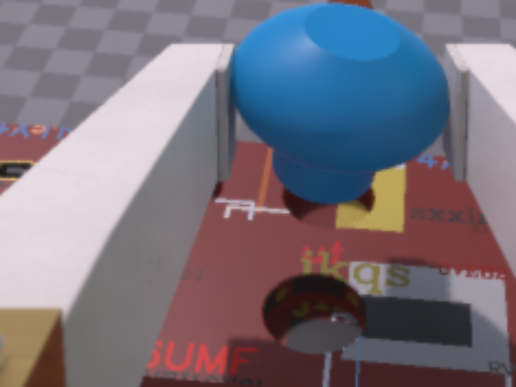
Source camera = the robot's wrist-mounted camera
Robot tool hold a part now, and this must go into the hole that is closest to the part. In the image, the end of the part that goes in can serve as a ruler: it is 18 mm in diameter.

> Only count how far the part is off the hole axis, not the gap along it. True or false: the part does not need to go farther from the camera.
True

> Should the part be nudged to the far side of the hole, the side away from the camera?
No

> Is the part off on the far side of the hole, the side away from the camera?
Yes

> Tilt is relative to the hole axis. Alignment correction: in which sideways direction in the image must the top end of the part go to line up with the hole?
Left
